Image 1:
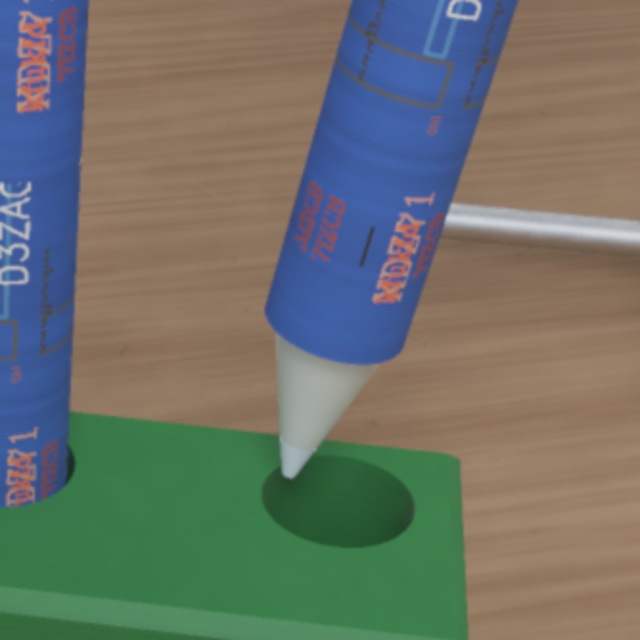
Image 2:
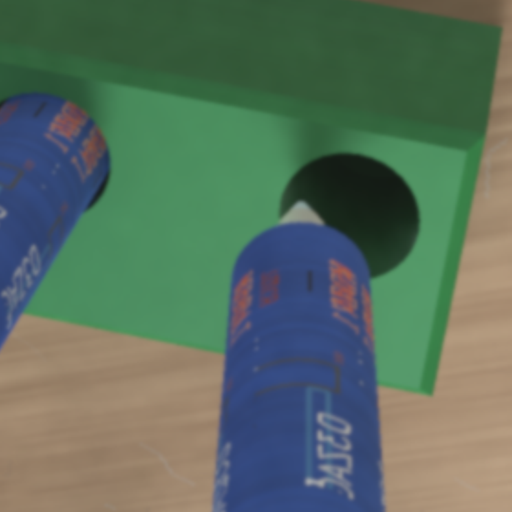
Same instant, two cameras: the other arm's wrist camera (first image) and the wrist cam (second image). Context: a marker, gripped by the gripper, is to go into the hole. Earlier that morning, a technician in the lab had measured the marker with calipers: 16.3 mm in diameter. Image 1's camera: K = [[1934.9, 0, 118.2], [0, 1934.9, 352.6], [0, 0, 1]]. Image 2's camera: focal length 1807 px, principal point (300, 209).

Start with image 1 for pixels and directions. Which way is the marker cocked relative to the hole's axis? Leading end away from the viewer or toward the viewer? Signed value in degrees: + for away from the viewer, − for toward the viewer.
-2
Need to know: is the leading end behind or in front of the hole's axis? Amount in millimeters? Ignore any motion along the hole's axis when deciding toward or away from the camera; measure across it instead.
behind, 1.0 mm
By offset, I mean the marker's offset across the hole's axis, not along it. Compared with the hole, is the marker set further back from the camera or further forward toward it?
Further back
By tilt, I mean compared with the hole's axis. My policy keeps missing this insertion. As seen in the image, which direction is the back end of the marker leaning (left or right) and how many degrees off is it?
Right, 8 degrees
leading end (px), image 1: (288, 473)
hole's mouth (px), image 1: (338, 500)
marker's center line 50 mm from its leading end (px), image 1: (405, 93)
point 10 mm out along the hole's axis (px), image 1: (347, 430)
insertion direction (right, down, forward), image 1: [-0.05, 0.84, 0.54]
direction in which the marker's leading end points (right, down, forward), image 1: [-0.20, 0.83, 0.52]
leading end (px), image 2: (301, 207)
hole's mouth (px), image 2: (349, 217)
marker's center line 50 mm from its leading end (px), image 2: (299, 416)
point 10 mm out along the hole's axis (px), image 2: (338, 252)
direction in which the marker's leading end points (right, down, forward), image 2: [0.00, -0.43, 0.90]
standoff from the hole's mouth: 2.1 mm
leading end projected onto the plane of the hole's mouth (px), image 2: (303, 200)
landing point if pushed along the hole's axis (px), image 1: (287, 488)
